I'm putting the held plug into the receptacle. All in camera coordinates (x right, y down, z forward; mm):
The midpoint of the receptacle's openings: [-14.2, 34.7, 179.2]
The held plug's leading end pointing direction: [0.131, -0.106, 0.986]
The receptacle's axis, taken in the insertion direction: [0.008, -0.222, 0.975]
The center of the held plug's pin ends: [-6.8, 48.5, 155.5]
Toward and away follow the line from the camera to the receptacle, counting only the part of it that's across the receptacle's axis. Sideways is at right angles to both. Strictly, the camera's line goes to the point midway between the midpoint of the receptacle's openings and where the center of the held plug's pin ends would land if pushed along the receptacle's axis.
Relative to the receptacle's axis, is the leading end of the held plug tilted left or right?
Right
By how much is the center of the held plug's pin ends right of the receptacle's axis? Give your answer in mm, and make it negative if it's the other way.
8.7
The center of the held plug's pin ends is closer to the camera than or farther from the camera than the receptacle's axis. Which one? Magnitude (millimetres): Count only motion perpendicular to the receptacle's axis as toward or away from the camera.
Farther, 7.0 mm
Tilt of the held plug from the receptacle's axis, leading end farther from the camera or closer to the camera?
Farther
